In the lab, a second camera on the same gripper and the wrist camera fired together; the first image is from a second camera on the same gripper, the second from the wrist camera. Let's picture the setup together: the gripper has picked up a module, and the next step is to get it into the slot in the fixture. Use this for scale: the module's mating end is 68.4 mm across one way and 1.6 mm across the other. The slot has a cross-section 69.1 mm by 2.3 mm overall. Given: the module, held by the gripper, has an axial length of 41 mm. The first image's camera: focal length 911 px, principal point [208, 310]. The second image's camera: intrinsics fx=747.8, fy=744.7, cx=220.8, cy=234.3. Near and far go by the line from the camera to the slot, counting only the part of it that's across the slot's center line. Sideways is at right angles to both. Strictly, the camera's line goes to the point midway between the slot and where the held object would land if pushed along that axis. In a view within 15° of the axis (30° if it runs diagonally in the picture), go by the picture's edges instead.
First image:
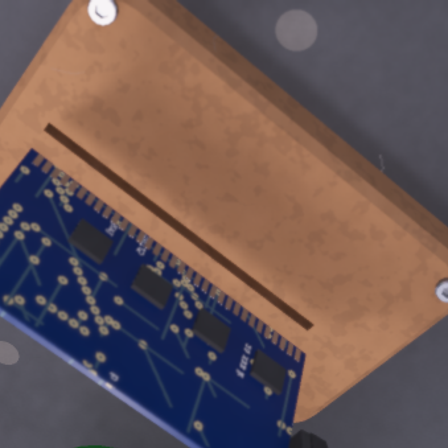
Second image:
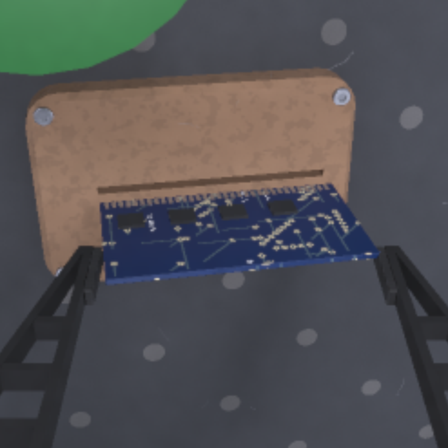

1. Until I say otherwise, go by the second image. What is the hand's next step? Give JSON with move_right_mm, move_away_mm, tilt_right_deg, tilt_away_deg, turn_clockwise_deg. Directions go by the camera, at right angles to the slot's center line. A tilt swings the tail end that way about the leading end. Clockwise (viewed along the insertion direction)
{"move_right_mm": -0.1, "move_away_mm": 0.2, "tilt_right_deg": 0, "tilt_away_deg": 0, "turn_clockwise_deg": 0}
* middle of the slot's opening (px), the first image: [184, 231]
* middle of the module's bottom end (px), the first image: [172, 257]
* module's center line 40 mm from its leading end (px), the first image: [115, 389]
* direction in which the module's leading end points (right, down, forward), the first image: [0.20, -0.59, 0.78]
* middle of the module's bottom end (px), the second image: [218, 194]
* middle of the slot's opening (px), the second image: [212, 181]
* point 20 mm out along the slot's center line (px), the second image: [224, 212]
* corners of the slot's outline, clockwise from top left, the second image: [99, 187], [321, 169], [320, 176], [100, 194]
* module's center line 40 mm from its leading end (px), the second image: [245, 267]
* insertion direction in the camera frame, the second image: [-0.17, -0.49, 0.85]
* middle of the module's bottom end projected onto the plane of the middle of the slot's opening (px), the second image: [212, 180]
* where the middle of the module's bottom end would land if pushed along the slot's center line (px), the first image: [183, 232]
